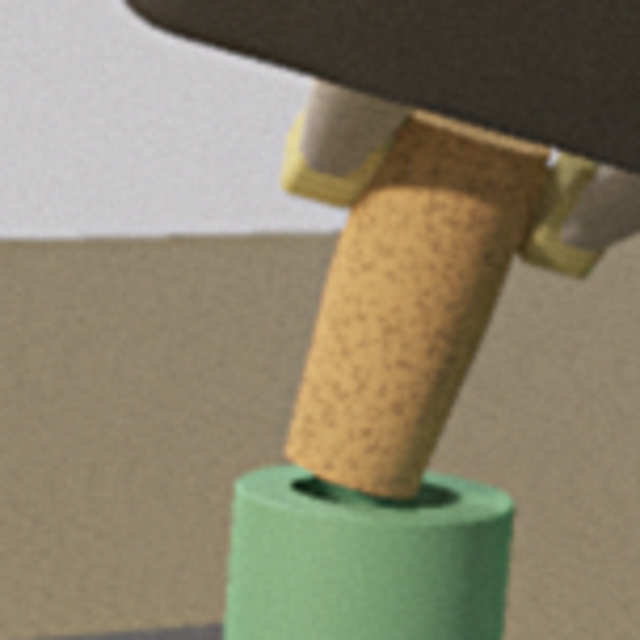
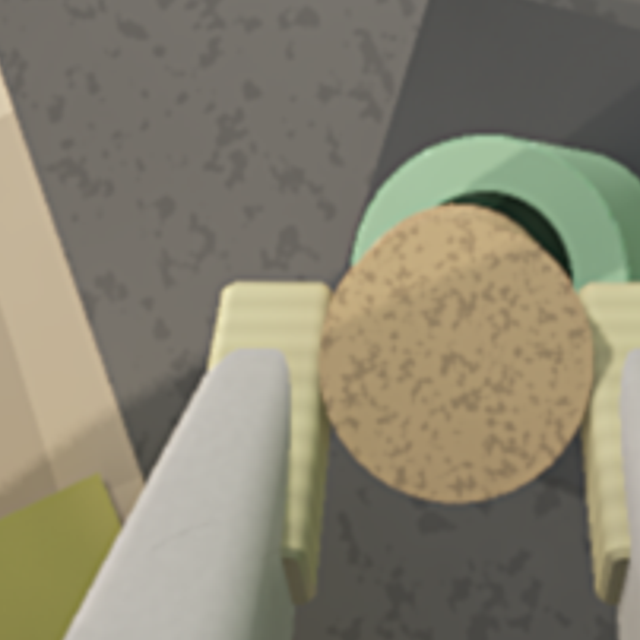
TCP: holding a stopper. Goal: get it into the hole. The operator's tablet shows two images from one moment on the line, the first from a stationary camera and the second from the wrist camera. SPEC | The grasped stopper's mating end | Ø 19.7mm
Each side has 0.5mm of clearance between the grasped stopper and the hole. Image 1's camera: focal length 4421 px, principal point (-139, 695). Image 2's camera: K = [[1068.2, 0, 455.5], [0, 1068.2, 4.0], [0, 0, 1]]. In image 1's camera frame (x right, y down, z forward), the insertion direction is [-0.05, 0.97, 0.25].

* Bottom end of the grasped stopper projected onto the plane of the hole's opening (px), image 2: (460, 274)
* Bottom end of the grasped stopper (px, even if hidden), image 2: (455, 276)
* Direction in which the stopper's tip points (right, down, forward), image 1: [-0.29, 0.92, 0.27]
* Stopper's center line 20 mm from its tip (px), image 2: (455, 306)
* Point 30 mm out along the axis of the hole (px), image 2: (416, 309)

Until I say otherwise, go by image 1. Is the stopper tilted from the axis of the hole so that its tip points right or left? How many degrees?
13.9 degrees left

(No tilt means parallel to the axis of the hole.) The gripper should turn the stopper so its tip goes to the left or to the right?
So the tip goes to the right.

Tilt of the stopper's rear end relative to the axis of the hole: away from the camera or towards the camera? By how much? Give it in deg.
0.2 degrees towards

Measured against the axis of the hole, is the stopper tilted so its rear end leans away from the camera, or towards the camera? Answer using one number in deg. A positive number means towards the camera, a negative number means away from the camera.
0.2
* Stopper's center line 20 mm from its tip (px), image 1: (404, 313)
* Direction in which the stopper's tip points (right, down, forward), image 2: [0.00, 0.11, 0.99]
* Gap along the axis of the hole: 2.0 mm

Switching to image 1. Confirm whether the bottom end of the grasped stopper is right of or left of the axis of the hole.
Left

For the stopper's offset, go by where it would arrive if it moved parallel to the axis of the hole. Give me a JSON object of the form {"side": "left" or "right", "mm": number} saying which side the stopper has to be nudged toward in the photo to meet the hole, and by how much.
{"side": "right", "mm": 3.1}
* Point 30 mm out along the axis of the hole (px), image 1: (396, 239)
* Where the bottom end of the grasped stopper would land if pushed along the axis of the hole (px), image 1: (349, 489)
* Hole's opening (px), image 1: (375, 491)
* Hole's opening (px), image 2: (486, 279)
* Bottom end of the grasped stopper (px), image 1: (350, 472)
